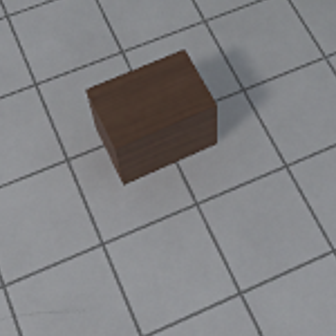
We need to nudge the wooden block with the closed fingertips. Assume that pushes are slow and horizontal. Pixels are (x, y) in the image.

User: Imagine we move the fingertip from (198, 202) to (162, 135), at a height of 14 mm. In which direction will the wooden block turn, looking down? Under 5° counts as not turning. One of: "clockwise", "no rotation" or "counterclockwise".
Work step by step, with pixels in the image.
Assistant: In the image, it goes mostly up.
The center of mass is at (153, 117).
The push's line passes through the center of mass.
Pushing up, through the center of mass, slides it with almost no turn.
Answer: no rotation
